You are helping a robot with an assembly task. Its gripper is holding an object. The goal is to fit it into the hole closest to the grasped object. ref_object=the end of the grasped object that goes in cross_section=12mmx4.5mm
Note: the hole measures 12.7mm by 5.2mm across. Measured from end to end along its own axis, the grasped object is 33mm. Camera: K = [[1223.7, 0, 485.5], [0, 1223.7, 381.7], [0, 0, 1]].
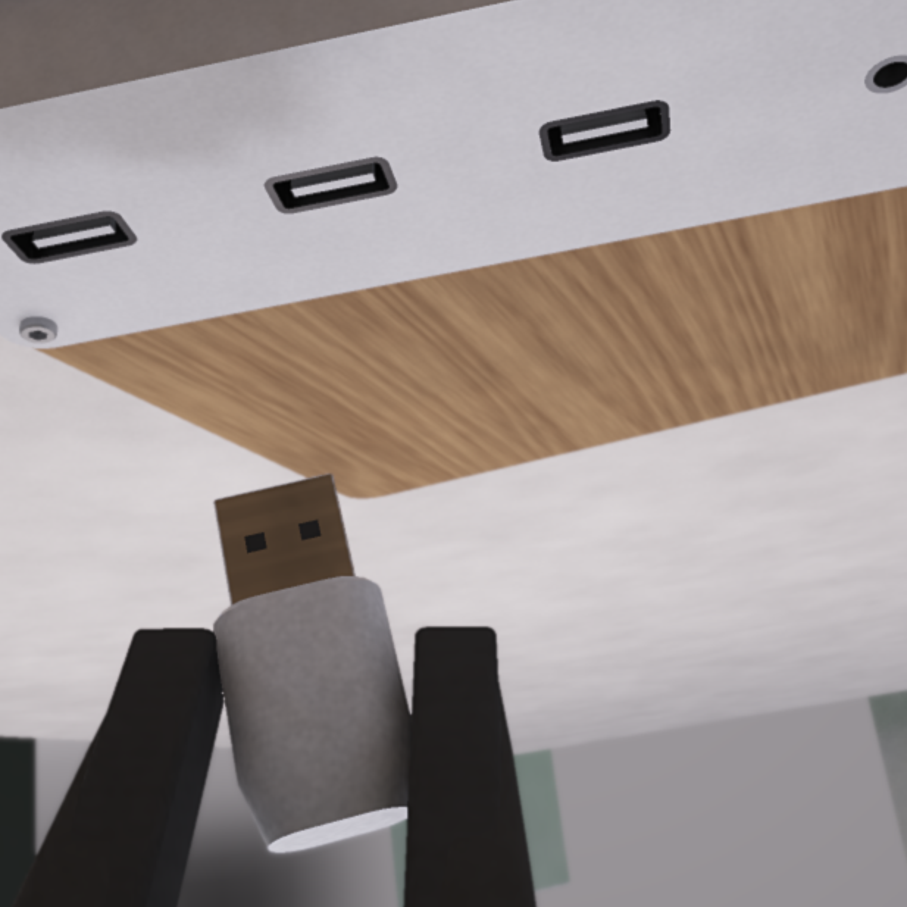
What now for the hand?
Swing the object's tail end 8 deg left and 3 deg farther from the camera, pivoting on its leading end. Twist it 11 deg counterclockwise, as seen from its tail end. Shift the object 7.3 mm right and 1.9 mm closer to the camera. Then slide it straight in.
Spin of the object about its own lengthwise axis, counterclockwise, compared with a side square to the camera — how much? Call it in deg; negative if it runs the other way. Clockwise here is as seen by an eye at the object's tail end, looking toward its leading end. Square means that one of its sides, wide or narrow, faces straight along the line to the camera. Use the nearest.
3
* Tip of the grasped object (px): x=275, y=494
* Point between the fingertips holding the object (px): x=318, y=666
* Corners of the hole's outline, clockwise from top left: x=270, y=183, x=379, y=161, x=390, y=188, x=285, y=209
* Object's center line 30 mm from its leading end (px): x=334, y=792
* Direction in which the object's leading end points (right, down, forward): [-0.26, -0.83, 0.49]
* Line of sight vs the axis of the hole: 52 deg
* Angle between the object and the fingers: 33 deg
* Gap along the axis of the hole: 37.4 mm
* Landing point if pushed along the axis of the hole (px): x=267, y=197
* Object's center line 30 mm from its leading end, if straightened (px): x=284, y=804
